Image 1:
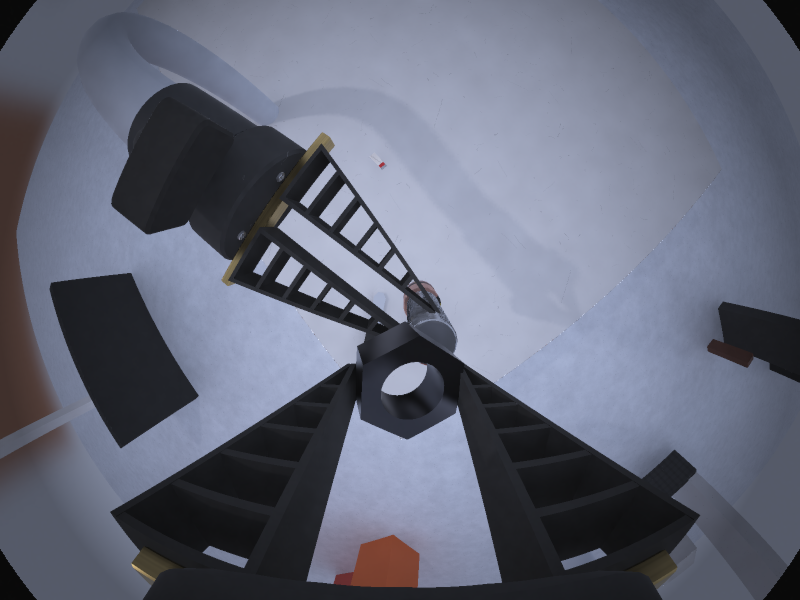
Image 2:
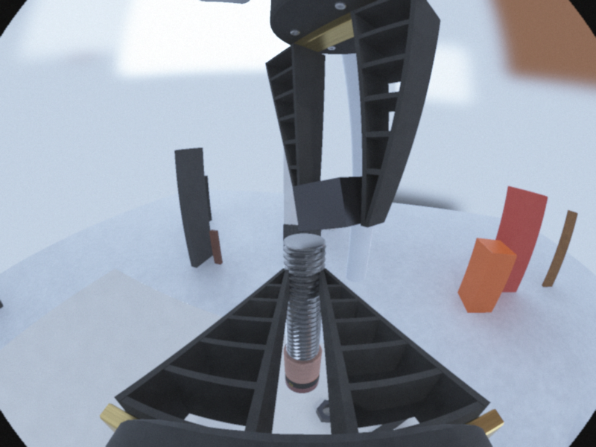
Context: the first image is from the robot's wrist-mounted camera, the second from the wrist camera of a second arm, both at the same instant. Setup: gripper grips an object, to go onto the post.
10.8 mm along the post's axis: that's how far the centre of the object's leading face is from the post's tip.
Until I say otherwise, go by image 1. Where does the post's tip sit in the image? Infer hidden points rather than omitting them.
[432, 343]
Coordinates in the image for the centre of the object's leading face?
[400, 370]
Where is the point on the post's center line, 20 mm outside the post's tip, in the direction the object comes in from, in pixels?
[436, 359]
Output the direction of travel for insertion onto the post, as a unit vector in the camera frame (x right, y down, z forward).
[0.02, -0.18, 0.98]
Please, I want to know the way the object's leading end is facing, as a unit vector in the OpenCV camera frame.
[-0.24, -0.18, 0.95]
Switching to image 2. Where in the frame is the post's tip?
[304, 239]
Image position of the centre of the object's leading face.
[336, 224]
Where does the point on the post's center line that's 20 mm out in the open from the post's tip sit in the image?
[305, 203]
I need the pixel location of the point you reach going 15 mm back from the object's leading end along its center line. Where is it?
[332, 194]
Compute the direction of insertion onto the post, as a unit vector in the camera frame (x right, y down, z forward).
[0.00, 0.96, 0.27]
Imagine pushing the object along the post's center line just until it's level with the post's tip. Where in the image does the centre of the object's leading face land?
[335, 244]
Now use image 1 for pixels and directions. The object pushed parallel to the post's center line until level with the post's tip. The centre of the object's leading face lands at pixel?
[400, 361]
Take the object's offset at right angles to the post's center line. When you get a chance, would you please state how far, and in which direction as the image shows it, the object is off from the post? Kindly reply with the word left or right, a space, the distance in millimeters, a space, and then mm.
left 15.4 mm
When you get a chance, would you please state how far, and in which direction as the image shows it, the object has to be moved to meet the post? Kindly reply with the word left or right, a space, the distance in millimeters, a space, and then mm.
right 15.4 mm
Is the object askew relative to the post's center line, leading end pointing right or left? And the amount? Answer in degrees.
15° left
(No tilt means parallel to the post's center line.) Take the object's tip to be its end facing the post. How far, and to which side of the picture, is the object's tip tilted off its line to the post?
15° to the left
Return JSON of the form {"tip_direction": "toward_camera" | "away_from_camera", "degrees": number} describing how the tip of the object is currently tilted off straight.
{"tip_direction": "toward_camera", "degrees": 2}
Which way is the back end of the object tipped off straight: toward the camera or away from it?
The back end is tipped away from the camera.
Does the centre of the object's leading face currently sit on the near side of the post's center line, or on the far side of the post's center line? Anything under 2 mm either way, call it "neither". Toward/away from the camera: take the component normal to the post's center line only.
Far side
